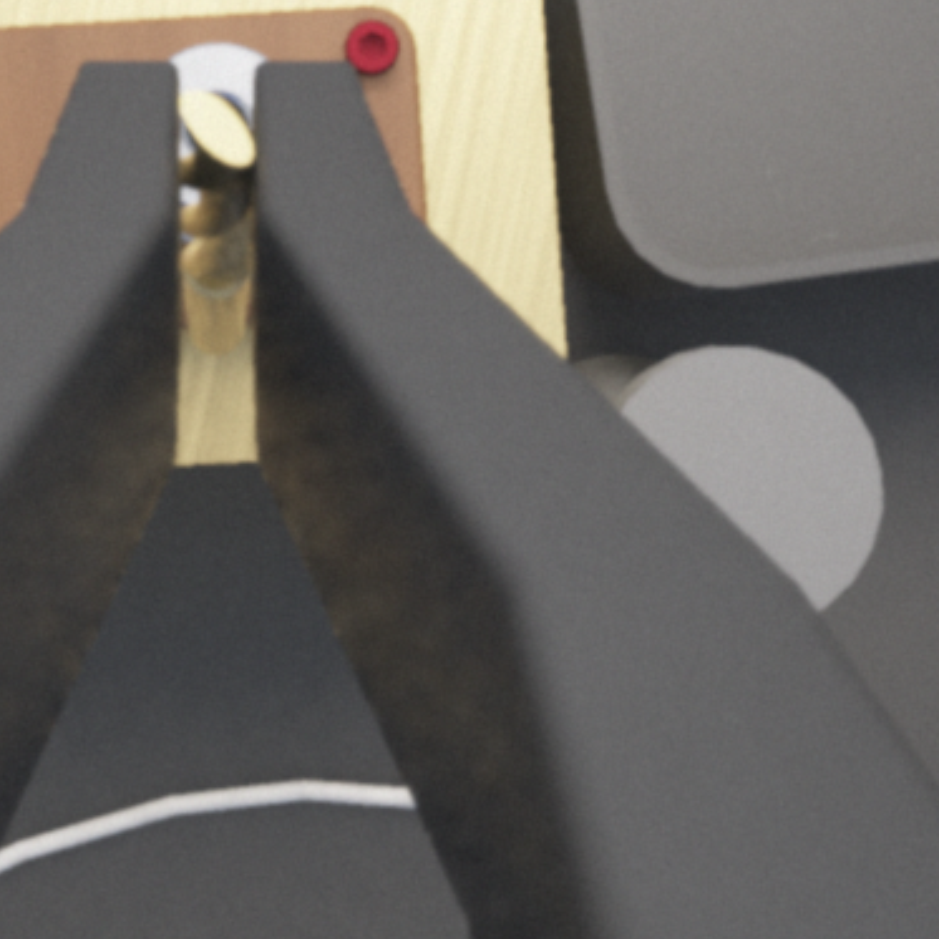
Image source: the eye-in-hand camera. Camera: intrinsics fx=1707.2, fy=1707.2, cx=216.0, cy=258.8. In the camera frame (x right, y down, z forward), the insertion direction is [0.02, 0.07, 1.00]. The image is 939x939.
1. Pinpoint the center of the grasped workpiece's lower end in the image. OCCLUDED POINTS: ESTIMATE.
[216, 328]
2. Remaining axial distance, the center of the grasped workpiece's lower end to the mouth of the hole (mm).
Can't tell exactly when looking along the axis: about 0 to 16 mm. A look from the side would settle it.
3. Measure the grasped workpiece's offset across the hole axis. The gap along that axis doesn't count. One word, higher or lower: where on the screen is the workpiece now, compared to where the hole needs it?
lower
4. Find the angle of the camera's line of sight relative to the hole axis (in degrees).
9 degrees
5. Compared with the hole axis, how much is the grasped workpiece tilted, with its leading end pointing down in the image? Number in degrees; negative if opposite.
+7
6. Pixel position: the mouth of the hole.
[217, 127]
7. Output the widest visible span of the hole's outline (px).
63 px
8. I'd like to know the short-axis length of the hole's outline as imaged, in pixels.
62 px
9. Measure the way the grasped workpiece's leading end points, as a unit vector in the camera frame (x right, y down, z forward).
[0.00, 0.20, 0.98]
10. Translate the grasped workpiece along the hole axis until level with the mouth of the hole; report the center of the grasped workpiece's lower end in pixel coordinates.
[217, 329]
